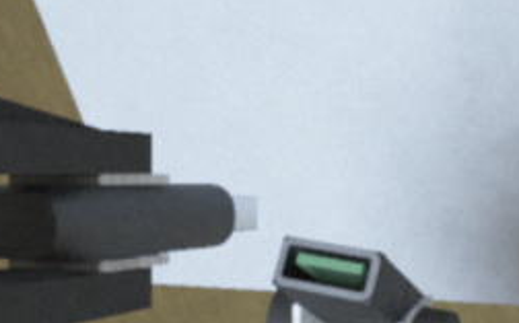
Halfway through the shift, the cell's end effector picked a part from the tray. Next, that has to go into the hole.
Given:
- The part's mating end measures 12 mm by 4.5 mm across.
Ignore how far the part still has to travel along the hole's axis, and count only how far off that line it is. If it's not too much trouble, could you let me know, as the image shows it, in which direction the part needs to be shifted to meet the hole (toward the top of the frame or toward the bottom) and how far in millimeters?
Toward the bottom of the frame, 5.0 mm
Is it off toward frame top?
Yes
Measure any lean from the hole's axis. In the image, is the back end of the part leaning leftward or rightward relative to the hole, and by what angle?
Leftward, 6°
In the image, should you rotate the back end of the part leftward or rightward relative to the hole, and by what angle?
Rightward, 6°
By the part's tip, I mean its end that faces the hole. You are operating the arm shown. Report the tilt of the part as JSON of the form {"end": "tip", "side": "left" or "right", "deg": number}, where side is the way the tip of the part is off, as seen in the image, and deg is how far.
{"end": "tip", "side": "right", "deg": 6}
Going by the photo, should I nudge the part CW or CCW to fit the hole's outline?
Nudge it 8° CW.
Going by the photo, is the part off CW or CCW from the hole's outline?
It's off 8° CCW.
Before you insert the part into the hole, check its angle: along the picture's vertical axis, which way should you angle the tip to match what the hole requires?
Down
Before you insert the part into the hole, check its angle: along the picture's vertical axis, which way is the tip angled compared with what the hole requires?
Up
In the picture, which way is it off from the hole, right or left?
left
